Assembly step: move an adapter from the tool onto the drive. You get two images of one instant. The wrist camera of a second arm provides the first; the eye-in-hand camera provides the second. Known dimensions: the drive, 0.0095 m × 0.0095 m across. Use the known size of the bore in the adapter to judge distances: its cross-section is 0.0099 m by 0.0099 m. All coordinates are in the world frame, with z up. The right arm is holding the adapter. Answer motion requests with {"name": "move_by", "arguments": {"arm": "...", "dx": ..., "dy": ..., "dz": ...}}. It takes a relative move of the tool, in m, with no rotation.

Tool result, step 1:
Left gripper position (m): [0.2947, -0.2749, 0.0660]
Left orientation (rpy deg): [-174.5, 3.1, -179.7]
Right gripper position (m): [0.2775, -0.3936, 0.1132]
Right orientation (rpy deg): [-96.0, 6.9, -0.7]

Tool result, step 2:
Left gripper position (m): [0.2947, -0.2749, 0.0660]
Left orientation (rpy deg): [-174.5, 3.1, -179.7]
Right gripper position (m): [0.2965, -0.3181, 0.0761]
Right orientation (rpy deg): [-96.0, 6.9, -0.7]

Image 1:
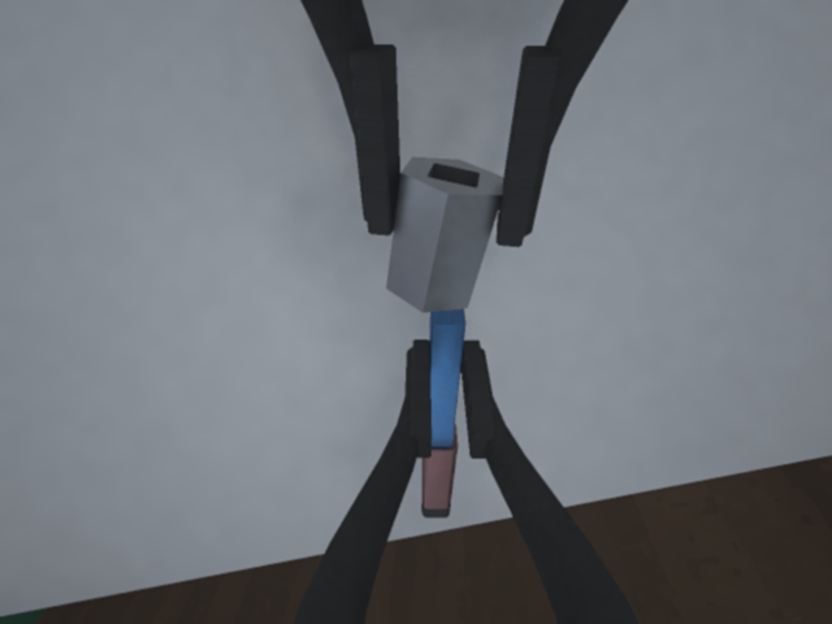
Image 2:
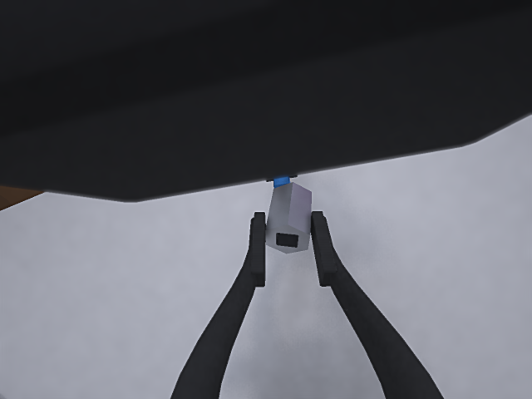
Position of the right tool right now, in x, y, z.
[0.2965, -0.3181, 0.0761]

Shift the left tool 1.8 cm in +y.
{"name": "move_by", "arguments": {"arm": "left", "dx": 0.0000, "dy": 0.0180, "dz": 0.0000}}
